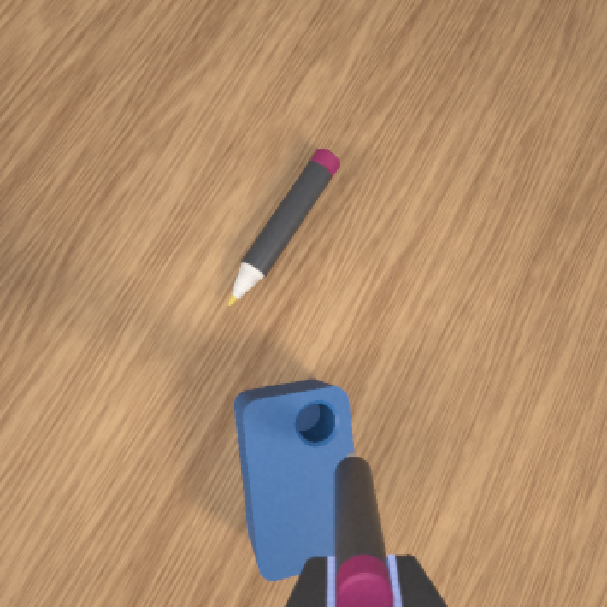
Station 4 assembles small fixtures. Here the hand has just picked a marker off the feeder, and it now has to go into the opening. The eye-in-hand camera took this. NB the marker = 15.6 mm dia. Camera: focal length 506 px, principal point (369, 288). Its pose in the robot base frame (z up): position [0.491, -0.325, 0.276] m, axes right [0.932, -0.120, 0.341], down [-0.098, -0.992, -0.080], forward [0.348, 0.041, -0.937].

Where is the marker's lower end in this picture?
(351, 453)
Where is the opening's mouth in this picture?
(317, 423)
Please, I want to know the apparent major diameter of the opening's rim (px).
40
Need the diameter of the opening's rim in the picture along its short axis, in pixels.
37
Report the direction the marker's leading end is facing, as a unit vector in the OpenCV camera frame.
[-0.07, -0.07, 0.99]
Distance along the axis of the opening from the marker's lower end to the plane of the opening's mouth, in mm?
Can't tell exactly at this size: probably 0 to 22 mm. A closer look would help.
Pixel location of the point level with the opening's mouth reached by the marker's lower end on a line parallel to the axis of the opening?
(345, 448)
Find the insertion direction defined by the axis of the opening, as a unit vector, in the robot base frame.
[0.00, 0.00, -1.00]
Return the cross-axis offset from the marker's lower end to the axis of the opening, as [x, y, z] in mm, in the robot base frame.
[-11.8, 14.2, 0.0]
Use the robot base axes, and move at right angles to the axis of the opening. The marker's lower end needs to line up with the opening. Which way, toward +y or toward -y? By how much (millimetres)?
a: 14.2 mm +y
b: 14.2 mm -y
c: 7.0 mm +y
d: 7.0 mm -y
a
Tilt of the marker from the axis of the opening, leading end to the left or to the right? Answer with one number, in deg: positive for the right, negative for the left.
15.6
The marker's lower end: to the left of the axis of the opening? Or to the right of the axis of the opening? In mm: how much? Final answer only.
13.5 mm right
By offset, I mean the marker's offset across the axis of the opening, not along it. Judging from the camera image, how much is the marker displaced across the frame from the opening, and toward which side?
13.5 mm toward the right
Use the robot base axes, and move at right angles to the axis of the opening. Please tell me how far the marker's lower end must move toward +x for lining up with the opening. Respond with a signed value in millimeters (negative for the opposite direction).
-11.8
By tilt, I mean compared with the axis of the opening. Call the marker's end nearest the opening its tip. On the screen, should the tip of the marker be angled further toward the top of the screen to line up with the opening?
No
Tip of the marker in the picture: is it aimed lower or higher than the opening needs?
higher
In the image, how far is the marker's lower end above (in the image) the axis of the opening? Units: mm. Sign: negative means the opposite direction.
-12.6
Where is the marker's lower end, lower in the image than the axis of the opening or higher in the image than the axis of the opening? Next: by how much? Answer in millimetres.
12.6 mm lower
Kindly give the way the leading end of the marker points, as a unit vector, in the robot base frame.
[0.29, 0.12, -0.95]
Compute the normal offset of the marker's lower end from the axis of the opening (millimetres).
18.4
